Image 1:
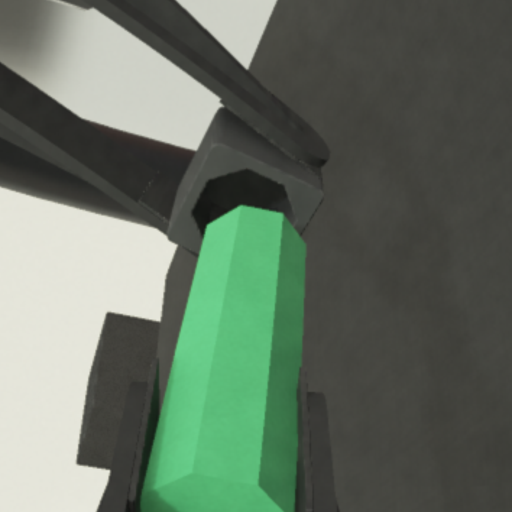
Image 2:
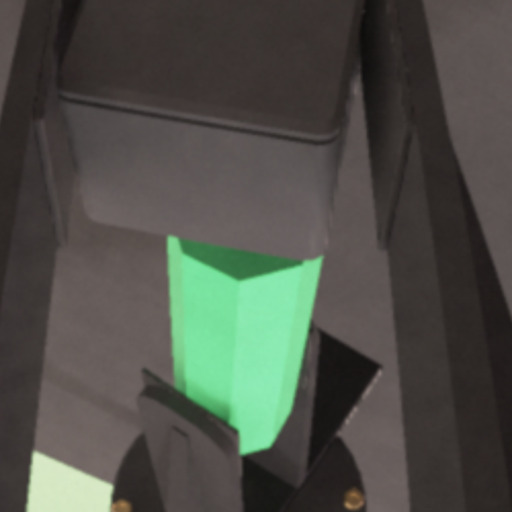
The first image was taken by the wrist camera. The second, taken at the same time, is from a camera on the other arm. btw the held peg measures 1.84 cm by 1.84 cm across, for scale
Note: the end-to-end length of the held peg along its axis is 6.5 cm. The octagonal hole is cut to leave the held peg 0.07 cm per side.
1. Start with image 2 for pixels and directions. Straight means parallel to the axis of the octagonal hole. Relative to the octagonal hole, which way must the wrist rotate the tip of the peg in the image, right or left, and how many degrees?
Left, 2 degrees
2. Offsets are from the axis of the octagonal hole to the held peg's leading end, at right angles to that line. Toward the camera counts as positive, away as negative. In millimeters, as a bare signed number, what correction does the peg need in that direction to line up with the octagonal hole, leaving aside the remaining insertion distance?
1.1
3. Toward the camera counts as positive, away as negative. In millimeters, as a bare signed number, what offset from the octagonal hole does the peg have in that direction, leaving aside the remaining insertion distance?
-1.1
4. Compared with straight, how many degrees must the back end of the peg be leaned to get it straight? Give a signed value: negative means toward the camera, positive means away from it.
+2°
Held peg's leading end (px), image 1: (253, 251)
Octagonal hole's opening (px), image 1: (243, 216)
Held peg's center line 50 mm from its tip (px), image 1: (225, 439)
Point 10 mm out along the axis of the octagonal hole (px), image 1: (242, 239)
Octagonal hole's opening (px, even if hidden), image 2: (226, 142)
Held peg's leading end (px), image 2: (247, 209)
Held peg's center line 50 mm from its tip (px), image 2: (235, 370)
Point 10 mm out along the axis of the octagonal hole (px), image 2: (228, 189)
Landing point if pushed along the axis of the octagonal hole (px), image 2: (247, 133)
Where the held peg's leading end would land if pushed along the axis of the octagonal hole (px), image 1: (254, 211)
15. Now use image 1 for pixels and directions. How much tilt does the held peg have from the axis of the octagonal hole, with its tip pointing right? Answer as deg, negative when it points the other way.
3
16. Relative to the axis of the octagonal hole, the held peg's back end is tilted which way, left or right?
Left
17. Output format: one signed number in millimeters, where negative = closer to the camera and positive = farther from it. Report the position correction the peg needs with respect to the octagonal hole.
1.2
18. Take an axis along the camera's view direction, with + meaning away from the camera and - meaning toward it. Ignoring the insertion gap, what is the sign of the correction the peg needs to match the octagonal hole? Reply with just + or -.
+
